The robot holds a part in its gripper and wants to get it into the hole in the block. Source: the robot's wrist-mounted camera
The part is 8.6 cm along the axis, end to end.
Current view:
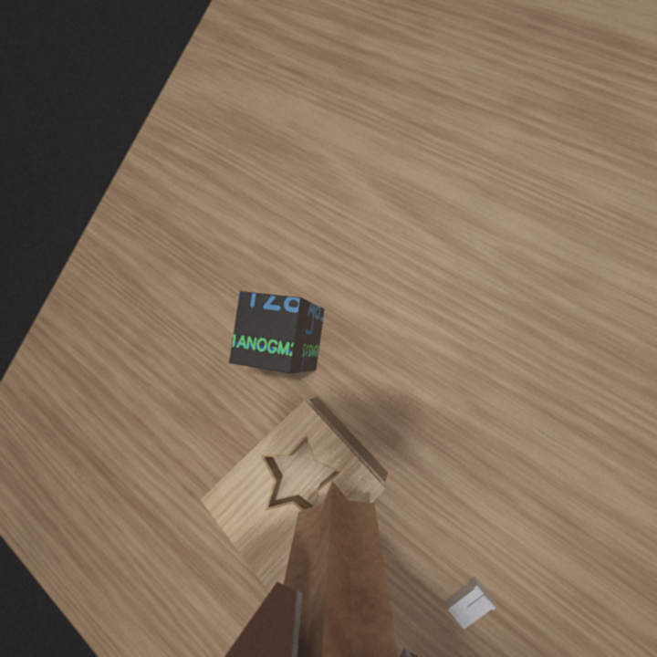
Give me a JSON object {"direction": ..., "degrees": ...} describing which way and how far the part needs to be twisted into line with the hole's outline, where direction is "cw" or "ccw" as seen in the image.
{"direction": "cw", "degrees": 18}

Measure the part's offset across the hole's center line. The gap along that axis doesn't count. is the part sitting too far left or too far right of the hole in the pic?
too far right

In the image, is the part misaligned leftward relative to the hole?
No

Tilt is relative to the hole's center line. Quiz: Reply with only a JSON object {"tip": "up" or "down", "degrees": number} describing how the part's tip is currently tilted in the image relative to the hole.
{"tip": "up", "degrees": 22}

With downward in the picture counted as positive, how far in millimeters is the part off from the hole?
+13 mm
